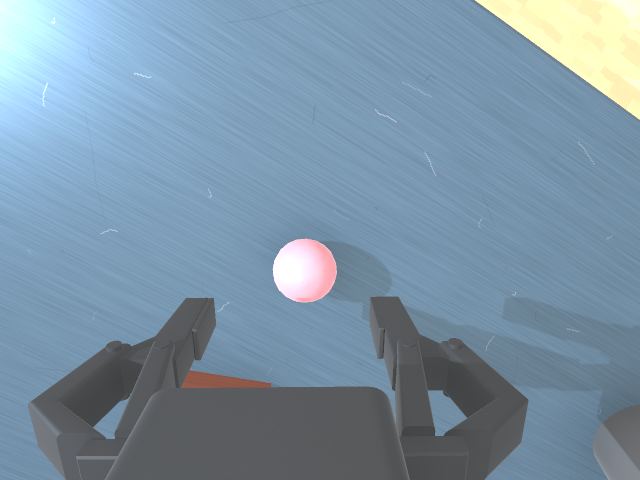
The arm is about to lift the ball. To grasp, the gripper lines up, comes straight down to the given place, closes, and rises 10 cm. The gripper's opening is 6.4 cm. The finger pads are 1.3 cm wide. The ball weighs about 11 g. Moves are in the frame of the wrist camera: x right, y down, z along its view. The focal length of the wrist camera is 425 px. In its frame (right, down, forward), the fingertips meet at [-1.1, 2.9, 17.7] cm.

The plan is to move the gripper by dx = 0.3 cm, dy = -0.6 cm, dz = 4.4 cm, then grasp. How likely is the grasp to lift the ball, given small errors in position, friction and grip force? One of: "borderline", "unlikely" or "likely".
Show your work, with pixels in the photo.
Open fingertips: [241, 284] and [365, 283]
Their height above the table: 1.8 cm
Way in: clear.
The fingers overlap it by 1.5 cm from their tips.
Width at the pads: 3.1 cm
Once gripped, the pads press on it about 15° from head-on.
Weight: about 11 g
Center of mass: [304, 270], 0.7 cm horizontally from the middle of where it's gripped
The pads can hold that.
Answer: likely
